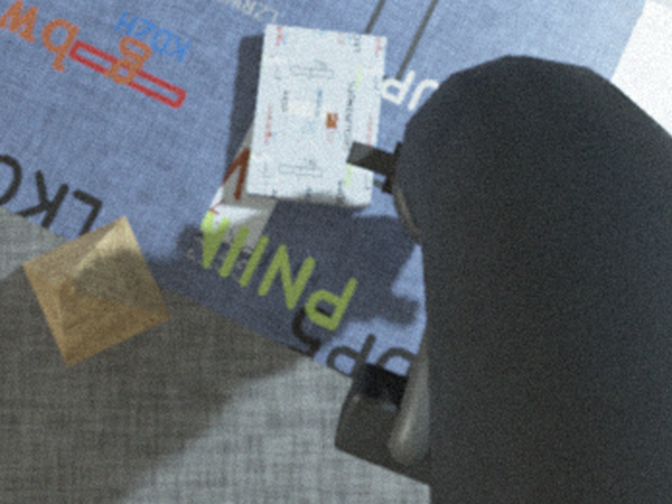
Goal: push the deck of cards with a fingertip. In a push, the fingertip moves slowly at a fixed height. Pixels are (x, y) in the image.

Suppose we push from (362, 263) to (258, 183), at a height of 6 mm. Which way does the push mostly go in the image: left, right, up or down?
left

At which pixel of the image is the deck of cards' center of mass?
(316, 117)

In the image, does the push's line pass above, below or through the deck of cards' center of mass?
Below it

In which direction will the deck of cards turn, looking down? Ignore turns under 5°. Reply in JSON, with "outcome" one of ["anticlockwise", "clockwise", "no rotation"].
{"outcome": "clockwise"}
